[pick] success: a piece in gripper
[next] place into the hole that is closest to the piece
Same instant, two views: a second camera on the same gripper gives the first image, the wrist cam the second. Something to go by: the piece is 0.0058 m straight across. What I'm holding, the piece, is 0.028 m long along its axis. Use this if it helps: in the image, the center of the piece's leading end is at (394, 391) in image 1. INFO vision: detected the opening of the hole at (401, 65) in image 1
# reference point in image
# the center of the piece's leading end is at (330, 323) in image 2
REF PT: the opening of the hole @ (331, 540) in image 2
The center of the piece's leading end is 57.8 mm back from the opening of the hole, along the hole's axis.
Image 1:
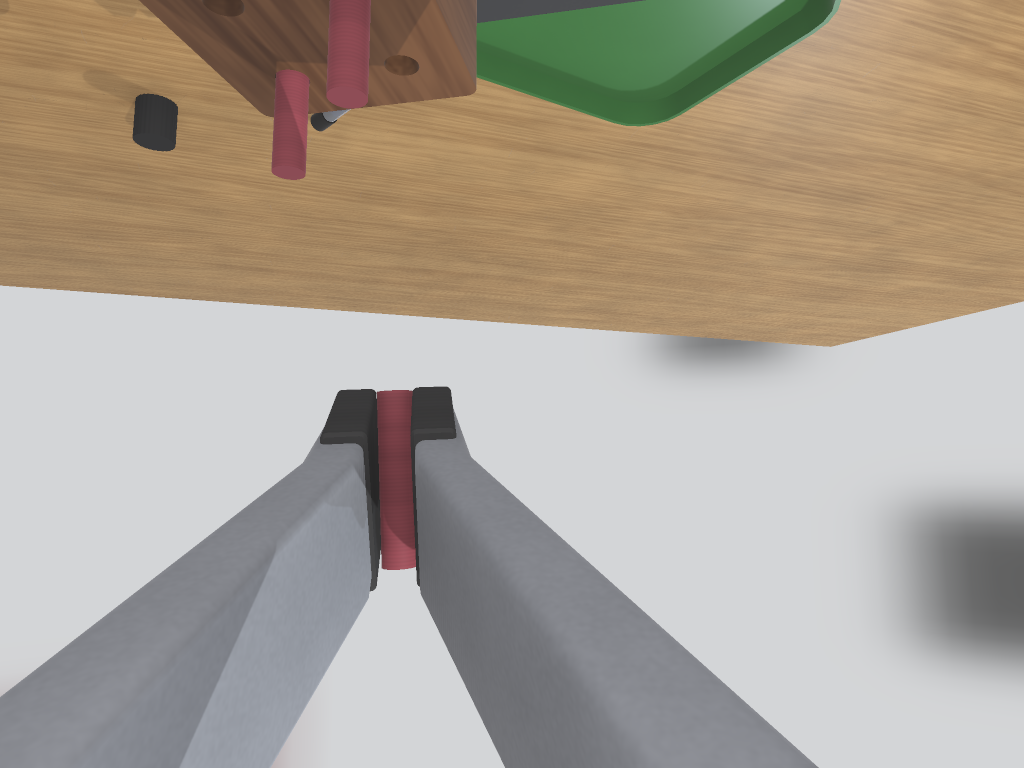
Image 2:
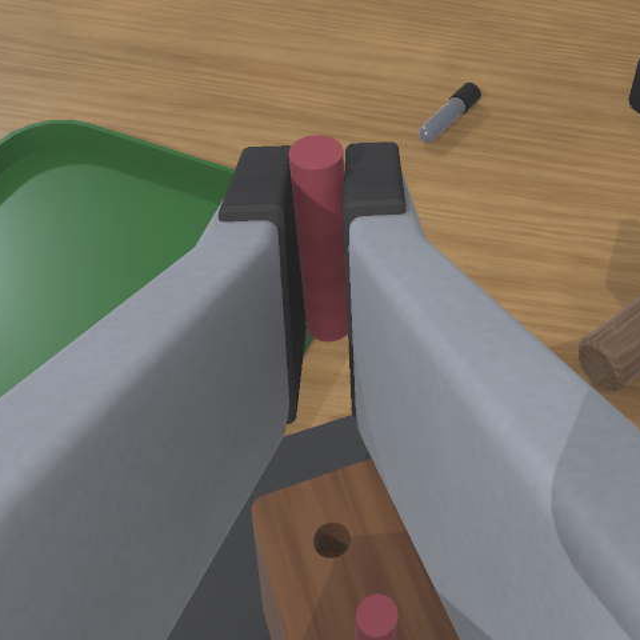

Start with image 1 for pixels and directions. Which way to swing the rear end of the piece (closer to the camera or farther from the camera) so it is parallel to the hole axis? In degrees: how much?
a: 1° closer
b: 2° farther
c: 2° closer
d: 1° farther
c

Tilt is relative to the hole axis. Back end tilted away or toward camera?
away

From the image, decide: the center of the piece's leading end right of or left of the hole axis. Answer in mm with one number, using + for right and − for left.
0

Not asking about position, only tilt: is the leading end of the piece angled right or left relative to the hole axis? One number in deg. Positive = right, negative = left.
-3

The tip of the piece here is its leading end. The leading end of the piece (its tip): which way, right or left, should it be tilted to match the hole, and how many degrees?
Right, 3°
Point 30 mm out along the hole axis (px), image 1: (398, 229)
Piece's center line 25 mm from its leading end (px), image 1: (399, 545)
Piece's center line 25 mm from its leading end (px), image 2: (317, 175)
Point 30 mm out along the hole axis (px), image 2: (331, 442)
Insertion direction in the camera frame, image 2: [-0.10, 0.75, 0.66]
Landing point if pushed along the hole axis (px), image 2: (331, 539)
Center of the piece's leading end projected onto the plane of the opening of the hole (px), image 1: (401, 66)
